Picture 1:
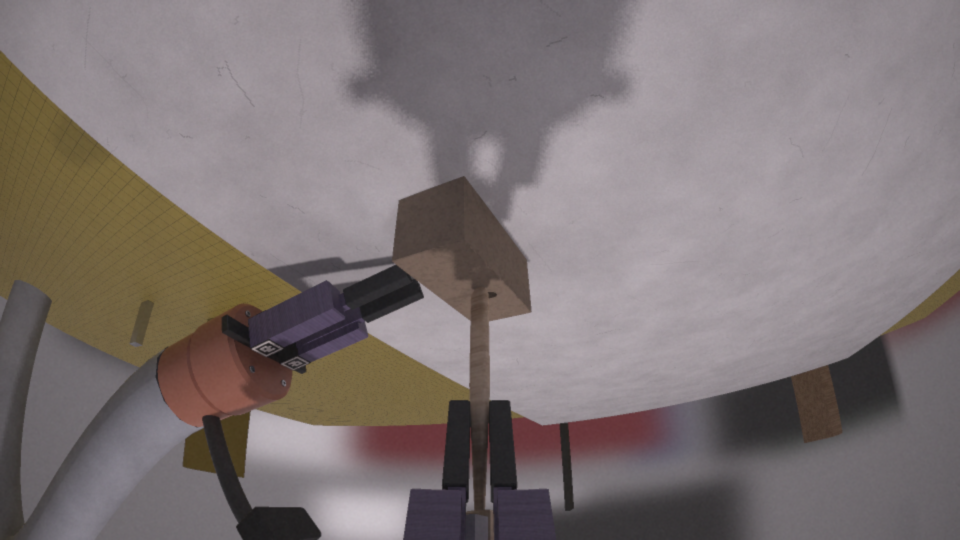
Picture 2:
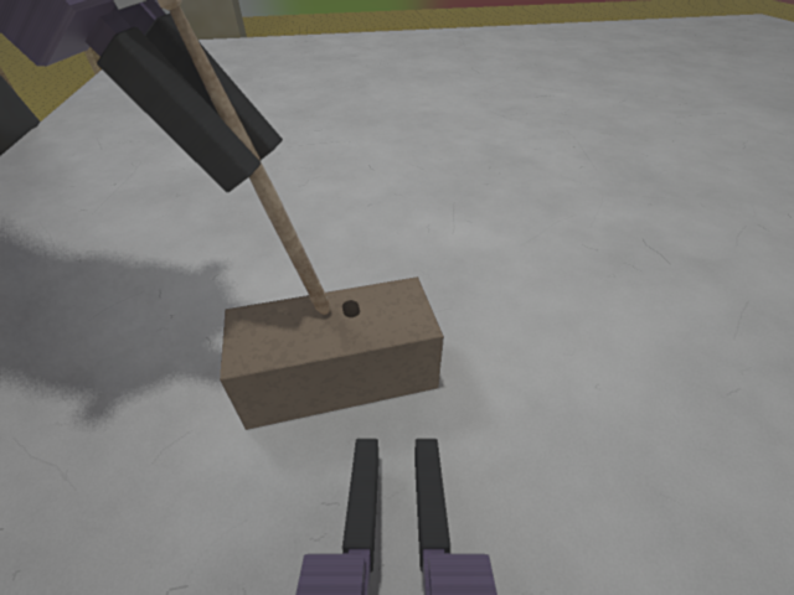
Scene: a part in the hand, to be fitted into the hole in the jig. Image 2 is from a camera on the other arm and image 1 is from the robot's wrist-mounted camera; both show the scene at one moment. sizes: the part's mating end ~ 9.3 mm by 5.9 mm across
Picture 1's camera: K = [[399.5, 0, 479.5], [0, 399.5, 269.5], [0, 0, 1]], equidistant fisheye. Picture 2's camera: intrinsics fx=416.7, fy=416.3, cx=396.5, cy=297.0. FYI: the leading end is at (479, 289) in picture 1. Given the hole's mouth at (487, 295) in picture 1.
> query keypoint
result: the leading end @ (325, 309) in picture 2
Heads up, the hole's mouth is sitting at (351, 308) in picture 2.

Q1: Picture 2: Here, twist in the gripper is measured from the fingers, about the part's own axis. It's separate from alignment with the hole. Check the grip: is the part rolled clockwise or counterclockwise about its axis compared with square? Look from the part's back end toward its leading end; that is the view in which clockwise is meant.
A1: counterclockwise
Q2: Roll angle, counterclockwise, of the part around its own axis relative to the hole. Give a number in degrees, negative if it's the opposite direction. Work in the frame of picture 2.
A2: 4
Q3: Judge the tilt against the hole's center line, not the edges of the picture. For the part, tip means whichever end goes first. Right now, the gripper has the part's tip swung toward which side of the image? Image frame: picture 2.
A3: Right
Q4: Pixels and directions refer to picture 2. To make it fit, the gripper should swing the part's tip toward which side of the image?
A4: Left
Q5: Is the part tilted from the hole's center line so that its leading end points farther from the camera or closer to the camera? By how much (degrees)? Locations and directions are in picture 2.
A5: closer, 4°
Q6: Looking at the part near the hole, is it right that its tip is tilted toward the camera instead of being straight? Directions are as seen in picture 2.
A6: Yes
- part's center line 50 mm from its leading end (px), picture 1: (479, 378)
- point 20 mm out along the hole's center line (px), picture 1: (488, 331)
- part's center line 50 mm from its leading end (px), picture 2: (273, 205)
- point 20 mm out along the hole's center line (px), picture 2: (346, 272)
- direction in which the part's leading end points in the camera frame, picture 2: [0.24, 0.72, 0.66]
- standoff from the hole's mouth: 1 mm
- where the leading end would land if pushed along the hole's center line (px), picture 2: (325, 312)
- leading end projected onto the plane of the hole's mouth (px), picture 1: (479, 287)
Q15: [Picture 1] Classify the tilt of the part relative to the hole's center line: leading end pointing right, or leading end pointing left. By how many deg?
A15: right, 1°
